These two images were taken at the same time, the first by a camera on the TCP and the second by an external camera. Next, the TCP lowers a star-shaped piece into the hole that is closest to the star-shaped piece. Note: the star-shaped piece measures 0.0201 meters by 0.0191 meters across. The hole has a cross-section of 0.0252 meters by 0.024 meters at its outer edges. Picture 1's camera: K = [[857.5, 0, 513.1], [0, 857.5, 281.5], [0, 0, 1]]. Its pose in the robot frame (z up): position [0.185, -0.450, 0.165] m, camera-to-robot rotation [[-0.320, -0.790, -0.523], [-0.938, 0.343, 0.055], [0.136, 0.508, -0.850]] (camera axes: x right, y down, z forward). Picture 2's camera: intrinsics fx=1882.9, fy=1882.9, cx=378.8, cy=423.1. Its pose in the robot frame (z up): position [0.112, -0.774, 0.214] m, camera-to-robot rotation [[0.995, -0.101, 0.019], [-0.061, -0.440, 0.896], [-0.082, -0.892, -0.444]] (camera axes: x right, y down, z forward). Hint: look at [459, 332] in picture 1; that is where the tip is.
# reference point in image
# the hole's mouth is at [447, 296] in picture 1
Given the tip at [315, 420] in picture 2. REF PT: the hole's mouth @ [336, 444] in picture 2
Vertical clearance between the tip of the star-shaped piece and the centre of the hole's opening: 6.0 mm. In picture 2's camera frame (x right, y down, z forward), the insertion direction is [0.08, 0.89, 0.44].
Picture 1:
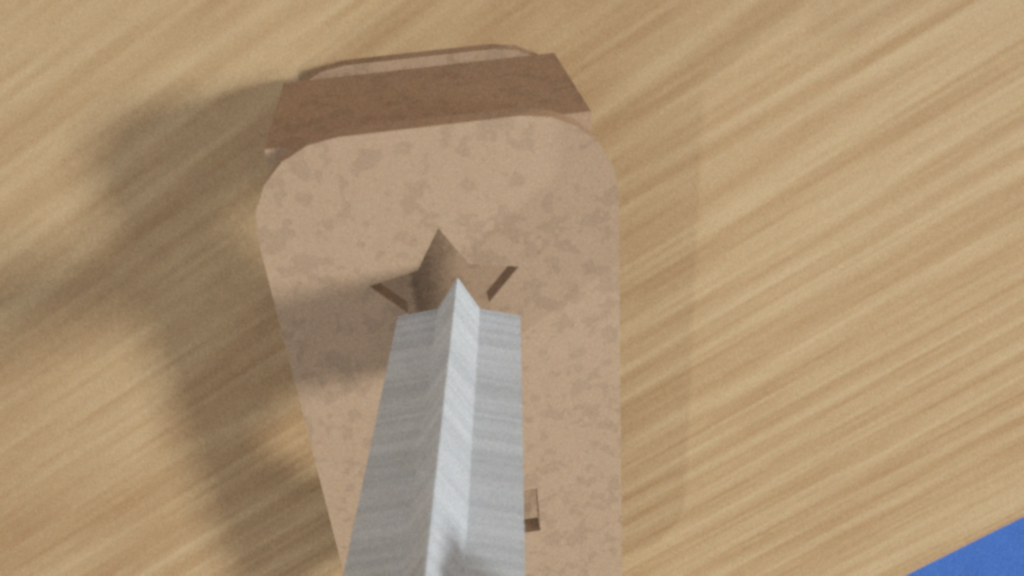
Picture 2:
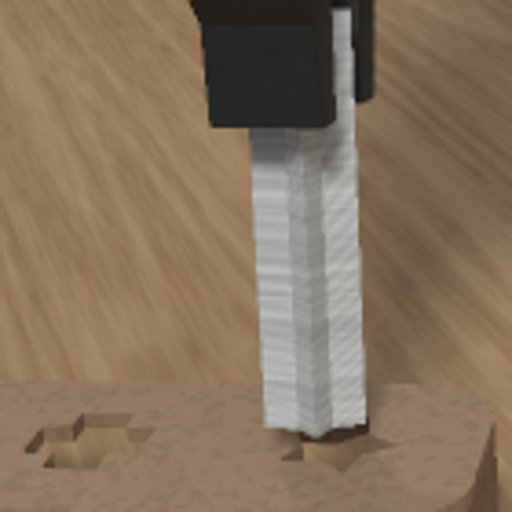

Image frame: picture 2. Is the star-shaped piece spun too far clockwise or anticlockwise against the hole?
clockwise
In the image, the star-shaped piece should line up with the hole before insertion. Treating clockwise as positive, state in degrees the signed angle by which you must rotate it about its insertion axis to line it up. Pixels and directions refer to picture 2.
-4°
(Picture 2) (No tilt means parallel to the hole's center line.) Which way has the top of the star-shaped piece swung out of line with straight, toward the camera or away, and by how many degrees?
Away from the camera, 7°
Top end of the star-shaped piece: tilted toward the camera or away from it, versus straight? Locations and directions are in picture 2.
Away
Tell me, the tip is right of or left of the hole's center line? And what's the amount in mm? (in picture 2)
3.8 mm left
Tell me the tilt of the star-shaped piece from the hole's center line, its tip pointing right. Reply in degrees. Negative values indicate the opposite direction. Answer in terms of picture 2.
-3
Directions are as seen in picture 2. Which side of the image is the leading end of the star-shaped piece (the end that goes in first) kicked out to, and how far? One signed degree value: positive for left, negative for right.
3°
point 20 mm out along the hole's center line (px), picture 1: [456, 366]
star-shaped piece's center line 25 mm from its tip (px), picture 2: [310, 301]
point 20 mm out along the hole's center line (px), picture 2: [327, 355]
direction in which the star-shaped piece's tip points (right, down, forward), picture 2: [0.03, 0.94, 0.33]
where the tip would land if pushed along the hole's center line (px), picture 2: [318, 447]
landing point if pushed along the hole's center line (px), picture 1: [456, 313]
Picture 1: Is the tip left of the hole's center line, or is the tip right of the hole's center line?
right
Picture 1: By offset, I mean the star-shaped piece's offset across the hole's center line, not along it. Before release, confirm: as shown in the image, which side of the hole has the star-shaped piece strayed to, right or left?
Right
